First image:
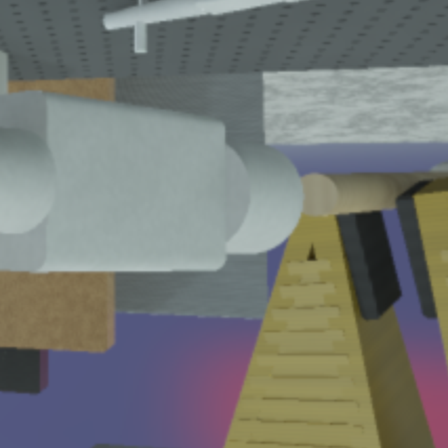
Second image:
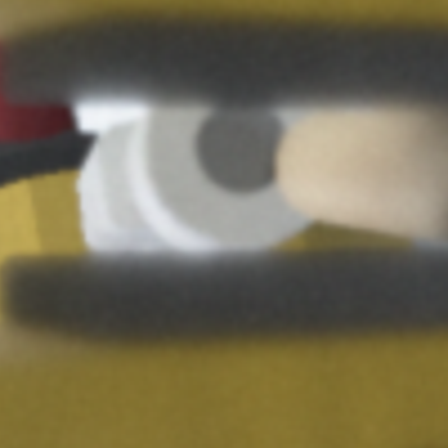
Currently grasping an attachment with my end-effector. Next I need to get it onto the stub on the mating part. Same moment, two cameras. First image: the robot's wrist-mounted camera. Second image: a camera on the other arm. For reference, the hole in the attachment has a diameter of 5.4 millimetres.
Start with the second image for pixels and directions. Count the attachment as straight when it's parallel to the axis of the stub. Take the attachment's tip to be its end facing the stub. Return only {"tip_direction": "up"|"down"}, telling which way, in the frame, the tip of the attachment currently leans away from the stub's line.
{"tip_direction": "up"}
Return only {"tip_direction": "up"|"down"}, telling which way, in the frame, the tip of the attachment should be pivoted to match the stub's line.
{"tip_direction": "down"}
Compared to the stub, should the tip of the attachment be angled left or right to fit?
Right.
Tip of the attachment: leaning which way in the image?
Left
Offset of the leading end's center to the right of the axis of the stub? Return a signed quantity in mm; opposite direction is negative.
0
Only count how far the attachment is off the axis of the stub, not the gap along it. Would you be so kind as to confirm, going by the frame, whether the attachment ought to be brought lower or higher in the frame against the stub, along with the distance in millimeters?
Lower, 1 mm
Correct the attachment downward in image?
Yes
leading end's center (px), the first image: (249,197)
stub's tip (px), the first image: (314,194)
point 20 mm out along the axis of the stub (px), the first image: (241,199)
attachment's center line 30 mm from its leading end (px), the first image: (54,183)
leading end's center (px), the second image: (242,146)
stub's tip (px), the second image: (329,166)
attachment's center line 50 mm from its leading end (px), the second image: (164,215)
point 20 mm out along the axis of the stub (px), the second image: (241,160)
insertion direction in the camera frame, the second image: [0.28, 0.02, -0.96]
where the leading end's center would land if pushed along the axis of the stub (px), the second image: (330,149)
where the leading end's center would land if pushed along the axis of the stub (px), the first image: (321,193)
